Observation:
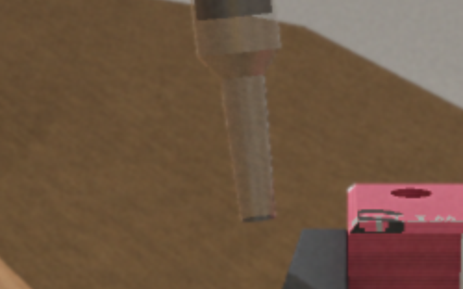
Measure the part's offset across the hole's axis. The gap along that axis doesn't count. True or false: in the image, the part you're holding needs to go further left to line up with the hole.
False
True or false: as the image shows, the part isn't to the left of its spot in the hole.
False
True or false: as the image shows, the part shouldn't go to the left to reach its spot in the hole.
True
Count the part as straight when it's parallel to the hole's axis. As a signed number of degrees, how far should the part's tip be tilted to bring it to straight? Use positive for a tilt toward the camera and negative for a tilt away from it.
-5°
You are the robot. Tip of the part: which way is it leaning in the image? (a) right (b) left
a
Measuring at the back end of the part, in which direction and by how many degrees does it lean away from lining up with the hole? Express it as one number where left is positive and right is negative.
+6°
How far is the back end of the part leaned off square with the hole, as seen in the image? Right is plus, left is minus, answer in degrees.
-6°
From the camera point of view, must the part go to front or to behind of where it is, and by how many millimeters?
To behind, 15.5 mm
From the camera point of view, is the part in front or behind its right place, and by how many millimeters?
In front, 15.5 mm
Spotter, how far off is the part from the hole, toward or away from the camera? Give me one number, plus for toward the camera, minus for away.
+15.5 mm
